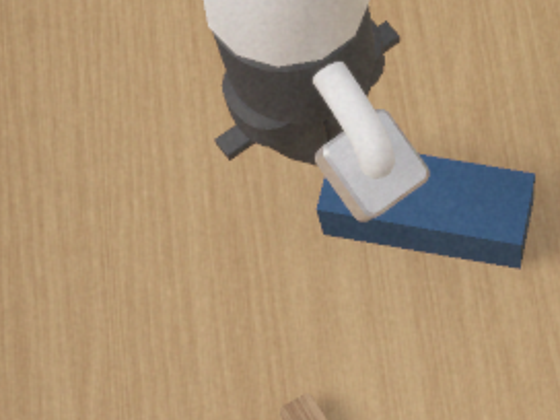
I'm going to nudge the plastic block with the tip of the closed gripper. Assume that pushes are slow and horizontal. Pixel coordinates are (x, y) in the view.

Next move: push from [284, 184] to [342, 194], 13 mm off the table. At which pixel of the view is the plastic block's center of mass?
[427, 204]

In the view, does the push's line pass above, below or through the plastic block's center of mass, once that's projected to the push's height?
Through it

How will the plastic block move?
It slides along with almost no turn.
